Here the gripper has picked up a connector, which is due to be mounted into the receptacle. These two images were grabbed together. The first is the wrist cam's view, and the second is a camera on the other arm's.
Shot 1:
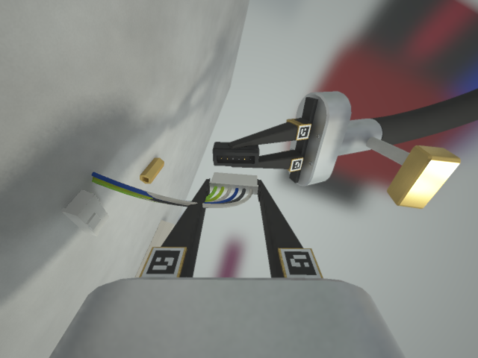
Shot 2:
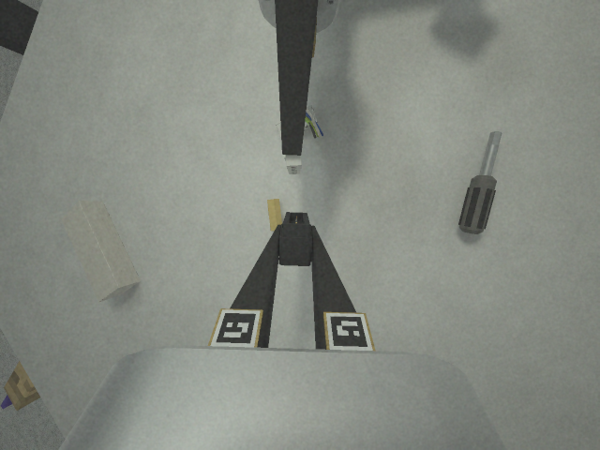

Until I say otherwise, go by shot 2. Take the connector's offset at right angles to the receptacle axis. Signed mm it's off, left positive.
2.4 mm
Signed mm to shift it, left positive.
-2.4 mm
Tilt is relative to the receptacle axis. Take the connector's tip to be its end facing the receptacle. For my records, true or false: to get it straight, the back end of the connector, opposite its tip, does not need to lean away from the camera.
True
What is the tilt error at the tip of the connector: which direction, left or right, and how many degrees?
Right, 5°
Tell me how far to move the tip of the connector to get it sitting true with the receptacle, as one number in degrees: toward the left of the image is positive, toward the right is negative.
5°
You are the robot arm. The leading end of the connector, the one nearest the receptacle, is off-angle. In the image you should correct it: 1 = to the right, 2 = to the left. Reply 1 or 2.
2
